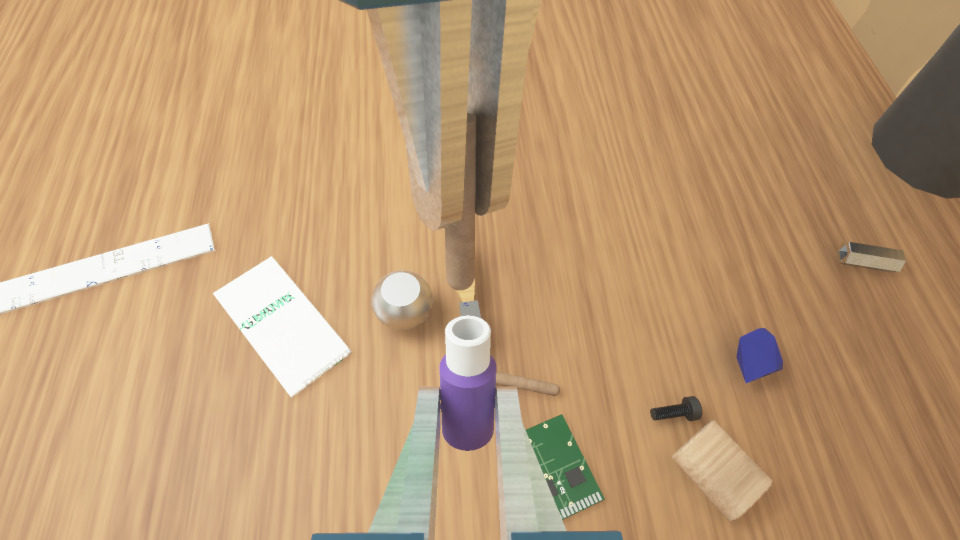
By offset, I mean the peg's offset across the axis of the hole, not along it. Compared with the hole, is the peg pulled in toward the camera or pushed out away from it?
Pushed out
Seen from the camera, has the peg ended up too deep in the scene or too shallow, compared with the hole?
Too deep
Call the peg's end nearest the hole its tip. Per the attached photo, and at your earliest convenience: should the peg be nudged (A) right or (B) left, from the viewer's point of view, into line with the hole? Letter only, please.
A
